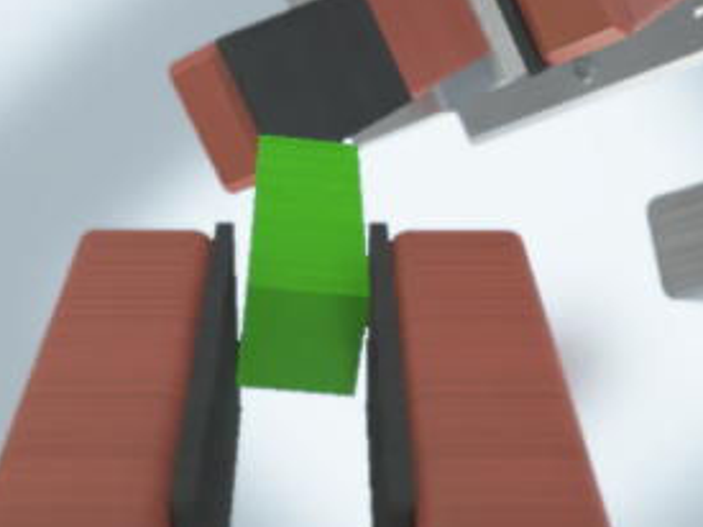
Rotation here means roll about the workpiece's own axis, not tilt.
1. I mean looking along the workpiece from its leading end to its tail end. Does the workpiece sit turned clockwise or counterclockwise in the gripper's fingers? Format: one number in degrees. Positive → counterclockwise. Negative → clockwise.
+6
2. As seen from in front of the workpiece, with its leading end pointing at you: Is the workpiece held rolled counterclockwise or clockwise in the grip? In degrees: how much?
counterclockwise, 6°
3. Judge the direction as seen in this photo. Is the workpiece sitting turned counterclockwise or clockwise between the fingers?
clockwise
